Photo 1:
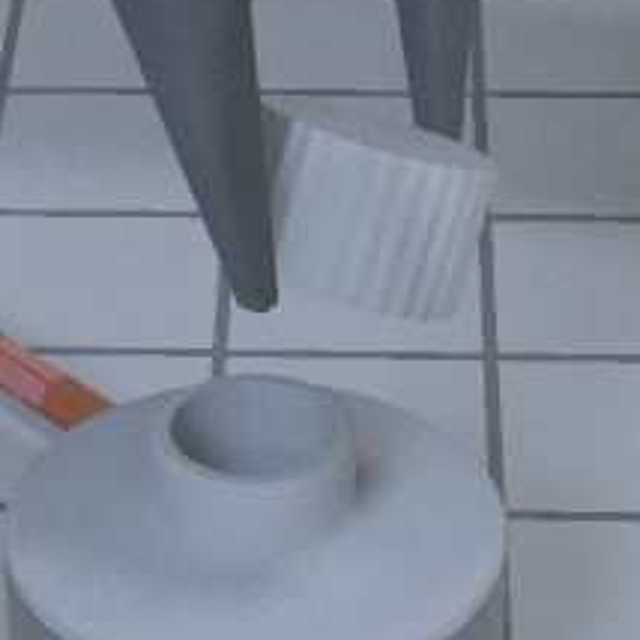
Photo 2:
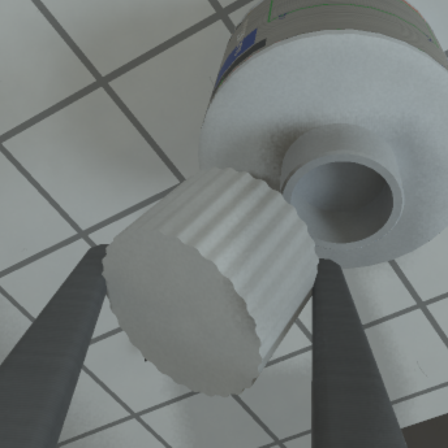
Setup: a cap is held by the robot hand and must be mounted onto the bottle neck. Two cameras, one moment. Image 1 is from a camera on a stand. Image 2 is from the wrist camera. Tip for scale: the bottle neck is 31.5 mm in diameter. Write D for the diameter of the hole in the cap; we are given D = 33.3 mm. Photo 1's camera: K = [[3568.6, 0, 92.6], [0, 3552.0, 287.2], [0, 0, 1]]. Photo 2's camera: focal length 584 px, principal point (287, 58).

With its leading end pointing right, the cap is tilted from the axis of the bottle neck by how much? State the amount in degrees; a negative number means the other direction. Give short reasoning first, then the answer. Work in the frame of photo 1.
Leading end at (334, 279)
20 mm back along its center line: (371, 158)
If it were straight, that would be at (335, 169)
The difference has a component of 36.6 px right
At about 6.5 px/mm, that's 36.6 / 6.5 = 5.6 mm
Its back end leans asin(5.6 / 20) = 16° that way, so its leading end points left
Final answer: -16
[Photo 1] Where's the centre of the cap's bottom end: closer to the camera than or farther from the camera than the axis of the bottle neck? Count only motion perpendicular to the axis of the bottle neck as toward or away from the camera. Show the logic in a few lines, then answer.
Photo 1: leading end at (334, 279), bottle neck at (253, 427)
Photo 2: leading end at (242, 242), bottle neck at (341, 203)
Let g be the gap along the axis, d the offset away from photo 1's camera, and s the offset to the right in photo 1
s ≈ 12.6 mm
In photo 1 it looks 23.1 mm out along the axis: 0.82 g + 0.57 d - 0.01 s = 23.1
In photo 2 it looks -23.5 mm across the axis (right is positive): -0.9 d - 0.44 s = -23.5
Solving: g = 14.5 mm, d = 20.0 mm
Final answer: farther
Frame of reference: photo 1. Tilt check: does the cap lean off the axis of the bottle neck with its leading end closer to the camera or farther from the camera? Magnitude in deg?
21 deg closer
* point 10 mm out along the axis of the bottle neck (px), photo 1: (252, 373)
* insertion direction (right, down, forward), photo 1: [0.03, 0.85, 0.53]
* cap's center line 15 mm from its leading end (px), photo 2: (204, 284)
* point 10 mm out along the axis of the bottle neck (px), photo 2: (344, 231)
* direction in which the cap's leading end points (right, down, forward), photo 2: [0.47, -0.32, 0.82]
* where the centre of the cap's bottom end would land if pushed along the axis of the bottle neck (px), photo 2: (248, 202)
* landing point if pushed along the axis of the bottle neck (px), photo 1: (334, 356)
